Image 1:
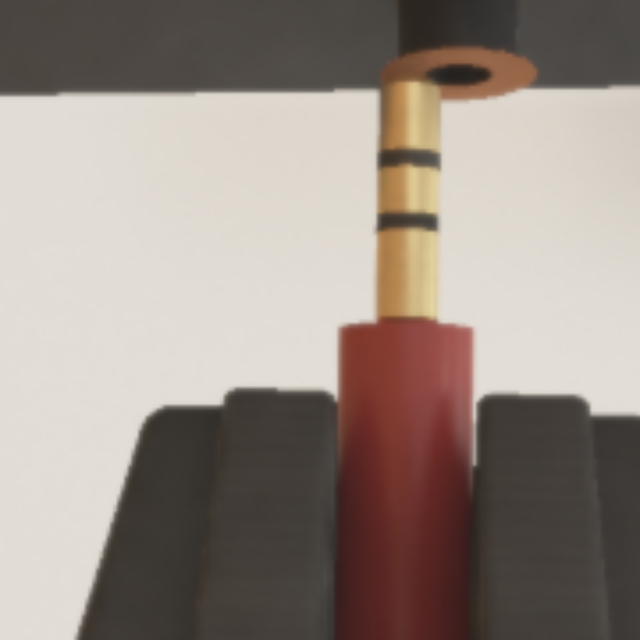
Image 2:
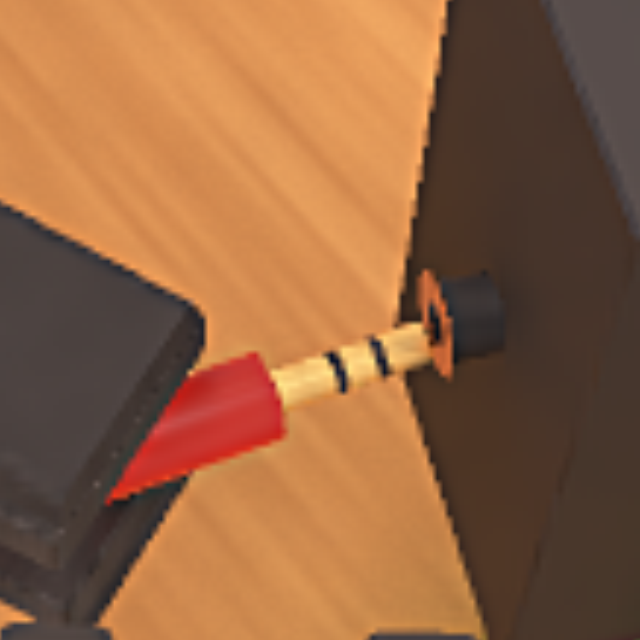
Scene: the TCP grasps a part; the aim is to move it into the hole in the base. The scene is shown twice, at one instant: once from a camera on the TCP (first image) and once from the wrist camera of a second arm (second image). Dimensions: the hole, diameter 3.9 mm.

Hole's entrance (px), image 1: [458, 74]
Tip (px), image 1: [410, 79]
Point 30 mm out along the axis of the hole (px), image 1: [467, 610]
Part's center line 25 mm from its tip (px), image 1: [403, 528]
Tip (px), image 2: [429, 340]
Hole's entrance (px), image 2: [436, 324]
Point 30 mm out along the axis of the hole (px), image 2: [70, 403]
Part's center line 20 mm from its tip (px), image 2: [198, 419]
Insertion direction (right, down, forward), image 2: [0.97, -0.22, 0.13]
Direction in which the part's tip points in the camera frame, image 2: [0.93, -0.34, 0.15]
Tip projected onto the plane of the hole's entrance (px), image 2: [432, 339]
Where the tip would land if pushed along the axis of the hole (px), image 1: [409, 74]

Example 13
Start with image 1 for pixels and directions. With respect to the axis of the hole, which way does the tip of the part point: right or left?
Right

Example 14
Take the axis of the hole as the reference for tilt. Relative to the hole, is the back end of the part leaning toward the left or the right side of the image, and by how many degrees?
Toward the left side, 2 degrees

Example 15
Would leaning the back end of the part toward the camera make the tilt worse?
No

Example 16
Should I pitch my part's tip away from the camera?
Yes.

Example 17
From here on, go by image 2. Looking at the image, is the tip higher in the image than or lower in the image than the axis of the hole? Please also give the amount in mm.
Lower, 1.1 mm

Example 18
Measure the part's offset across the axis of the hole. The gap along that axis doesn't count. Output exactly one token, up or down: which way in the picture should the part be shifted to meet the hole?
up
